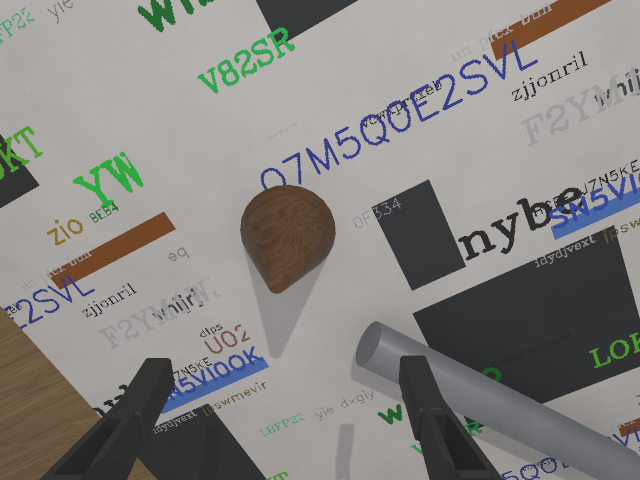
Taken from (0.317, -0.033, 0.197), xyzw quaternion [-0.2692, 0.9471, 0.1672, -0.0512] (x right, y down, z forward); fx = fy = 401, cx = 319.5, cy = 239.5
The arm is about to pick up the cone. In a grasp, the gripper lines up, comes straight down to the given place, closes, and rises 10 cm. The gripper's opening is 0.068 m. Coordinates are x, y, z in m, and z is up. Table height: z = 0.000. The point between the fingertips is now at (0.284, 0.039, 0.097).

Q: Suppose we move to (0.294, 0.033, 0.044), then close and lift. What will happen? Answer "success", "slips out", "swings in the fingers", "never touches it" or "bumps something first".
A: success
